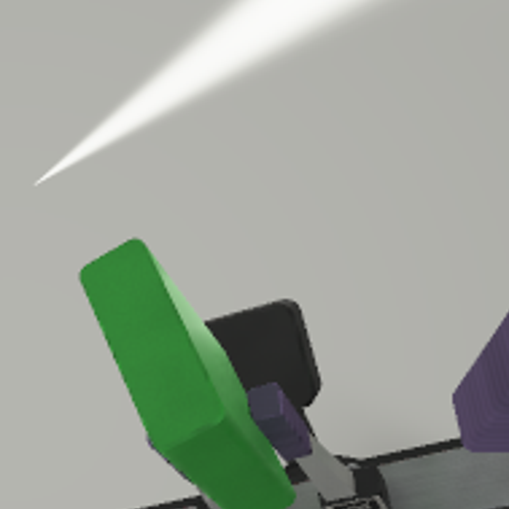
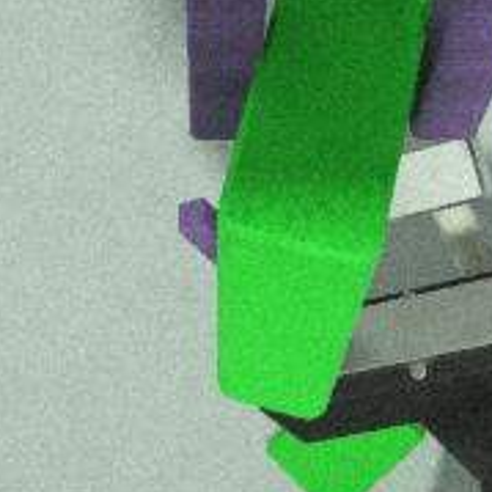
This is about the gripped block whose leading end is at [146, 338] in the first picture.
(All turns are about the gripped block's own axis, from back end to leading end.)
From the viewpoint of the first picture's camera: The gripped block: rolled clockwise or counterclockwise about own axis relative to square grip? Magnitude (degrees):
Counterclockwise, 15 degrees
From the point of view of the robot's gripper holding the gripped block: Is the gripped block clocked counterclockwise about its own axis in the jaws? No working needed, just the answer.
No
